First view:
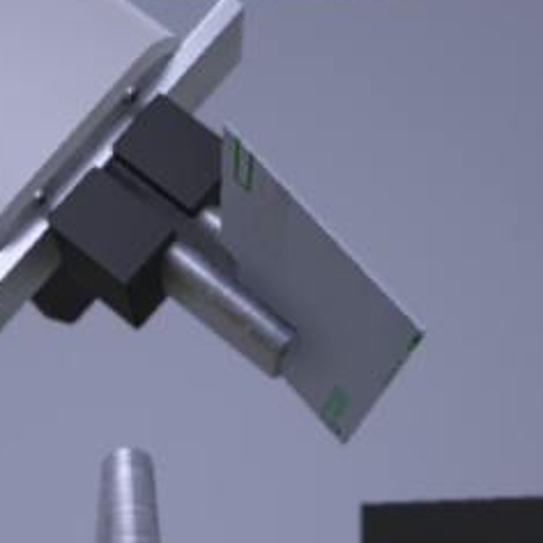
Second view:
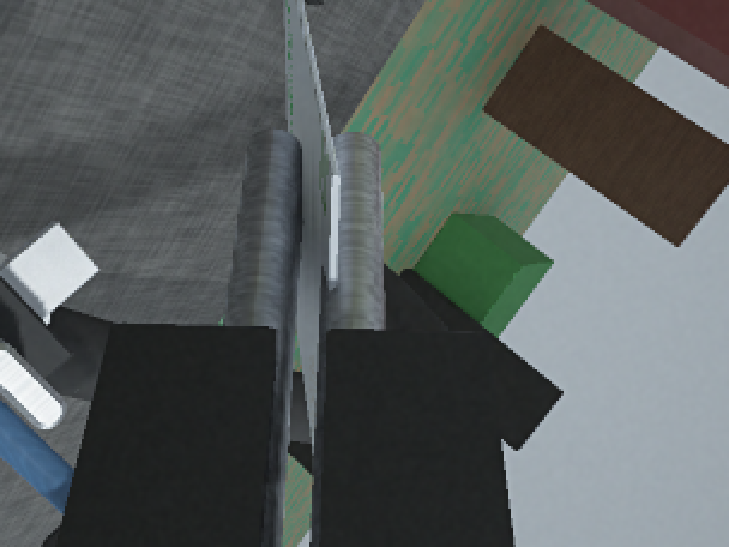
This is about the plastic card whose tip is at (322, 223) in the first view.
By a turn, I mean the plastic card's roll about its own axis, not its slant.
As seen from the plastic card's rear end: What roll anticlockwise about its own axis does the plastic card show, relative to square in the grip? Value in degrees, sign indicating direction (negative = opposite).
9.2
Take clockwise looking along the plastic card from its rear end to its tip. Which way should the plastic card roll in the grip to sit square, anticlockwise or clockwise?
clockwise
